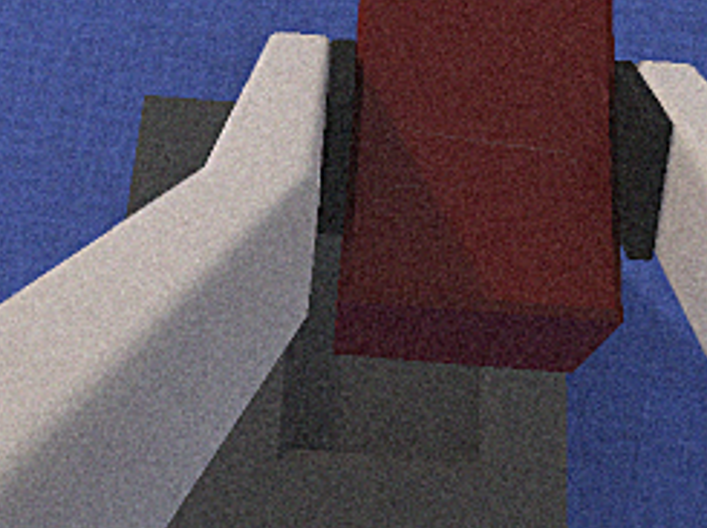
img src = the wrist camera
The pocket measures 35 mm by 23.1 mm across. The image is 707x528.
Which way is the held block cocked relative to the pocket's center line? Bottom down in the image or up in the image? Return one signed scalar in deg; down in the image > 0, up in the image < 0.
0
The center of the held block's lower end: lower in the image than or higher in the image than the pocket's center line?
higher
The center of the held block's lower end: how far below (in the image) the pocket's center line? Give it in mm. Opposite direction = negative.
-2.4
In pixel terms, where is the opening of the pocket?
(395, 309)
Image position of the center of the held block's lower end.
(456, 190)
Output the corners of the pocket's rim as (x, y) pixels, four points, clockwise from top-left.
(316, 172), (488, 186), (483, 462), (293, 446)
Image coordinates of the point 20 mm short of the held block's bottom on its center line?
(481, 114)
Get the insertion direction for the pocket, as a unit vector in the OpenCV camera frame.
[-0.02, 0.45, 0.89]
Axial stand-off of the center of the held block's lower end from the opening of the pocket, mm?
Can't tell exactly when looking along the axis: roughly 27 to 44 mm. A side view would settle it.
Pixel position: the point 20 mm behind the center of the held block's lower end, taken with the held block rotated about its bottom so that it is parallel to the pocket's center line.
(483, 116)
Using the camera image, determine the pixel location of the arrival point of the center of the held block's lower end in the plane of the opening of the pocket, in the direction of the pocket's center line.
(419, 291)
